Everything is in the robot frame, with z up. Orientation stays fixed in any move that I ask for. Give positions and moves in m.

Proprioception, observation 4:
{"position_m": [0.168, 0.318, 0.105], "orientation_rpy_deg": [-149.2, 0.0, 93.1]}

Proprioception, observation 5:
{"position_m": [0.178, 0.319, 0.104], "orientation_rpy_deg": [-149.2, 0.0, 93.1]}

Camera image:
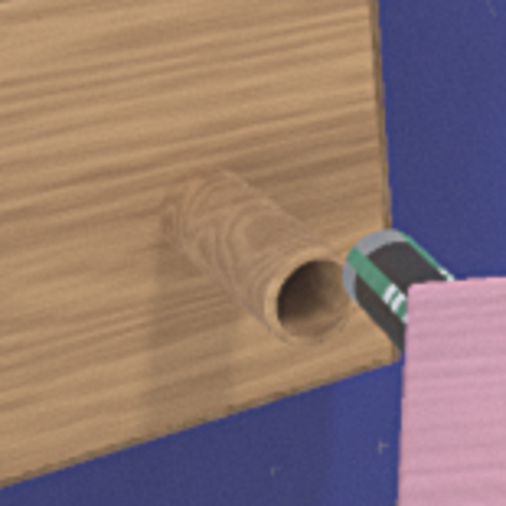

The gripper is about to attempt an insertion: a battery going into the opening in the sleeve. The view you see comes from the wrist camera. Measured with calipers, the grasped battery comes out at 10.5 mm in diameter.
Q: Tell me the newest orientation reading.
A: [-149.2, 0.0, 93.1]
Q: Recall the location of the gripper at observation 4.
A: [0.168, 0.318, 0.105]
